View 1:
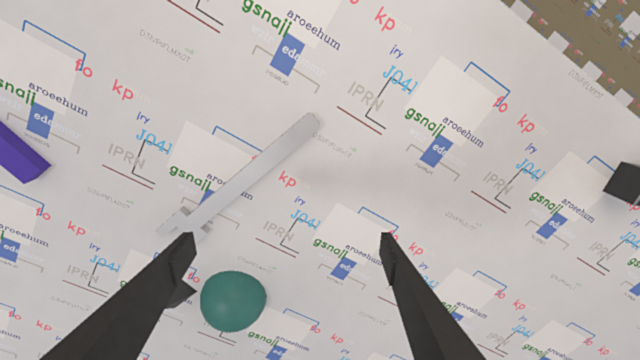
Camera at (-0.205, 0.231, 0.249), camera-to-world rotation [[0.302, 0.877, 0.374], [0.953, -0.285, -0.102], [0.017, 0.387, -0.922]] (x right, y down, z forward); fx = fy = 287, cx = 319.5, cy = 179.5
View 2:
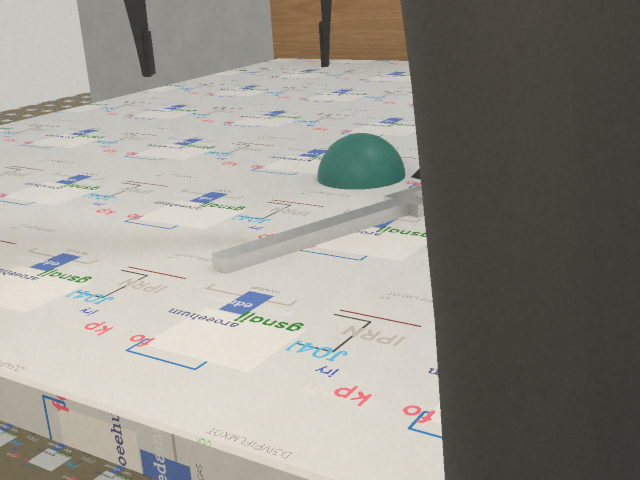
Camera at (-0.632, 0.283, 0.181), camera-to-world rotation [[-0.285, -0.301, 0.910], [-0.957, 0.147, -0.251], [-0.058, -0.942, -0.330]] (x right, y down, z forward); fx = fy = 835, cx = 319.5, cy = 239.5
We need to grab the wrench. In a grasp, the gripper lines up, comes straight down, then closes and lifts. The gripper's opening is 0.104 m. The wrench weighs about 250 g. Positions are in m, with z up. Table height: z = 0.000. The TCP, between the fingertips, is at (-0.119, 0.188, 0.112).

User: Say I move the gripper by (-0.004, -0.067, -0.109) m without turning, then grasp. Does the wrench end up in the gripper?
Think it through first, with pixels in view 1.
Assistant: Open fingertips: (172, 189) and (284, 189)
Their height above the table: 0.003 m
Way in: clear.
The fingers overlap it by 0.006 m from their tips.
Width at the pads: 0.034 m
Once gripped, the pads press on it head-on.
Weight: about 250 g
Center of mass: (231, 190), 0.001 m horizontally from the middle of where it's gripped
The pads can hold that.
Answer: Yes

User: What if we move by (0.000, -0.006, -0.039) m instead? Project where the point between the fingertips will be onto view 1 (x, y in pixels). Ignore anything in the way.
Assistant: (284, 212)

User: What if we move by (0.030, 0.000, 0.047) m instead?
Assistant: (302, 357)

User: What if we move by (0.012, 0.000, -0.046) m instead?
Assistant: (299, 217)

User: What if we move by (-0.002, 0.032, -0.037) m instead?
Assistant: (336, 195)
